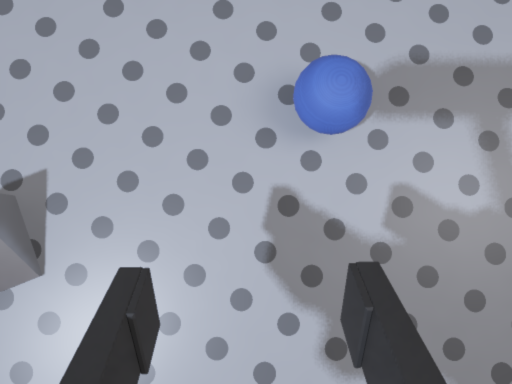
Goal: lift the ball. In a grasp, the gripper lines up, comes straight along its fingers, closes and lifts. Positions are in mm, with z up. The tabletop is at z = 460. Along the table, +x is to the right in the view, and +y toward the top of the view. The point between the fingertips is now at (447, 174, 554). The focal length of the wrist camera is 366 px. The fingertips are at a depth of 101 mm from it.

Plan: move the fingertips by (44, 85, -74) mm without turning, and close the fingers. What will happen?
It's held firmly, and lifts cleanly.
